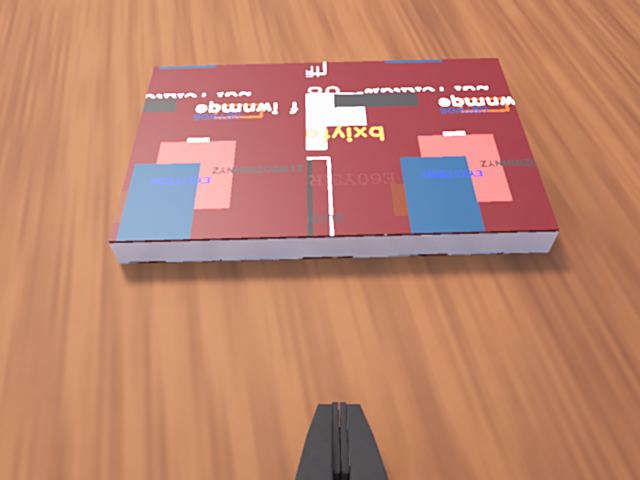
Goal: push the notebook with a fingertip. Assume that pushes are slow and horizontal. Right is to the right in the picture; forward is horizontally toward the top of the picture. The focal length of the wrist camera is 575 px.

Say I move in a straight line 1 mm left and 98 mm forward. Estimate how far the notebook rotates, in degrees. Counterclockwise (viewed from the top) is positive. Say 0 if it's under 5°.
0
